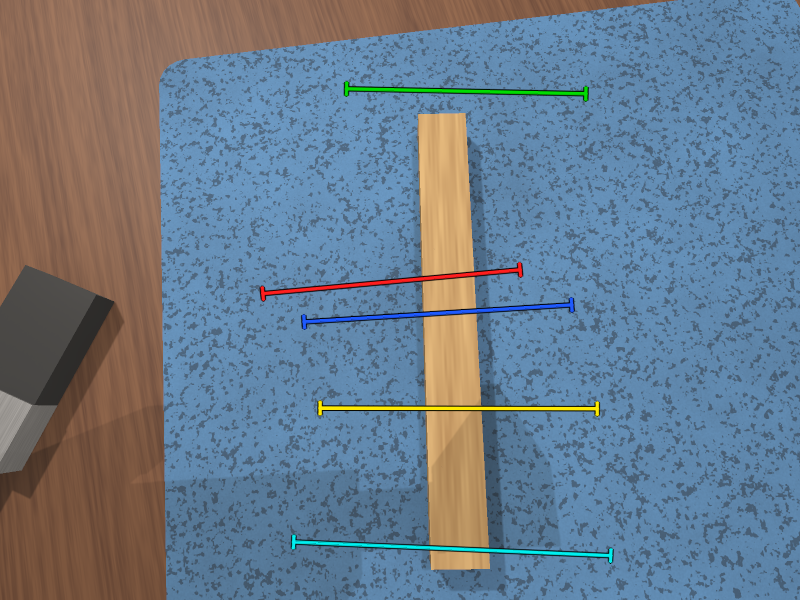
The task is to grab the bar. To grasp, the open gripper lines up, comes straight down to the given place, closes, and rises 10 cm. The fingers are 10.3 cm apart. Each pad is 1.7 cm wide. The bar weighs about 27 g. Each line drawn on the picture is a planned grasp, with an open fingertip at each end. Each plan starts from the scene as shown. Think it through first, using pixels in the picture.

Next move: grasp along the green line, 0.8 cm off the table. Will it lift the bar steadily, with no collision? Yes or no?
Open fingertips: (346, 88) and (585, 93)
Way in: clear.
Between the pads: nothing. They close 0.6 cm to the side of it.
Answer: No

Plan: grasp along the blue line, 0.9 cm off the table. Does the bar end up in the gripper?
Open fingertips: (304, 321) and (571, 304)
Way in: clear.
The fingers overlap it by 0.5 cm from their tips.
Width at the pads: 1.9 cm
Once gripped, the pads press on it head-on.
Weight: about 27 g
Center of mass: (448, 320), 0.2 cm horizontally from the middle of where it's gripped
The pads can hold that.
Answer: Yes.

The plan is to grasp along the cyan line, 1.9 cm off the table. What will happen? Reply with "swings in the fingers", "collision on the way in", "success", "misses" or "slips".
Open fingertips: (293, 542) and (610, 555)
Way in: clear.
Between the pads: nothing. They close 0.6 cm short of it.
Answer: misses
